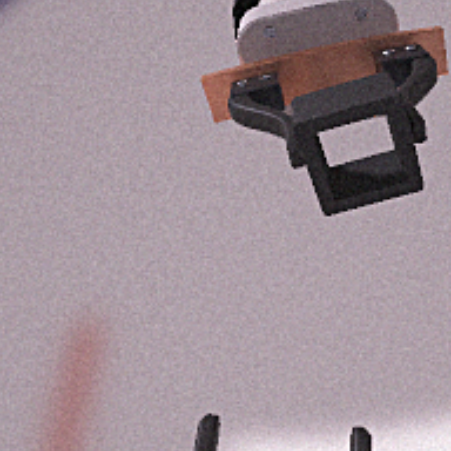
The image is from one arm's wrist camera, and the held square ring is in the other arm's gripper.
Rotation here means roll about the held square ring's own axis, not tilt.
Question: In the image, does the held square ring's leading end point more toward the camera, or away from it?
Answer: toward
